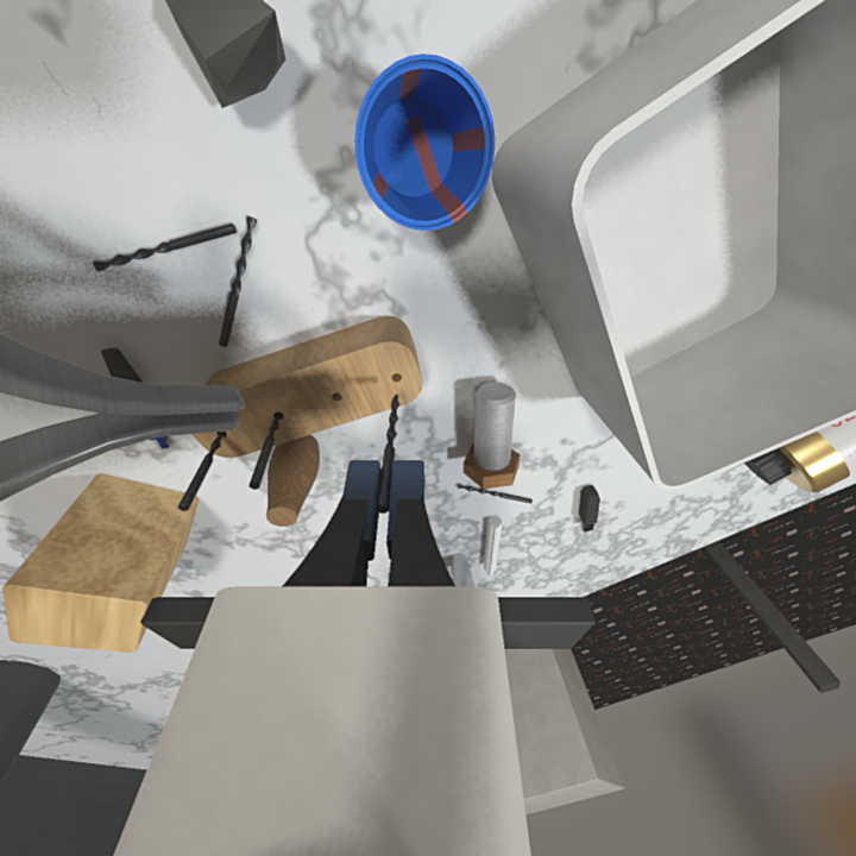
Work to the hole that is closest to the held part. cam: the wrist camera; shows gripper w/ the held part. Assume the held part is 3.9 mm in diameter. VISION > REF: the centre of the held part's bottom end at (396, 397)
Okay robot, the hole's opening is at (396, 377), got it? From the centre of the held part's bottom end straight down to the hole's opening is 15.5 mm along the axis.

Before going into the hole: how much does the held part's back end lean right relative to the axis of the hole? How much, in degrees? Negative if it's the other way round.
-7
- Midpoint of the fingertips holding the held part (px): (387, 470)
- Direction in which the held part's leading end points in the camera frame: [0.00, -0.61, 0.80]
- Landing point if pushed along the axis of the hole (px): (394, 379)
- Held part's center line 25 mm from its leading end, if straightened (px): (399, 434)
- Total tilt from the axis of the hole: 7°
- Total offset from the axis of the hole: 1.2 mm
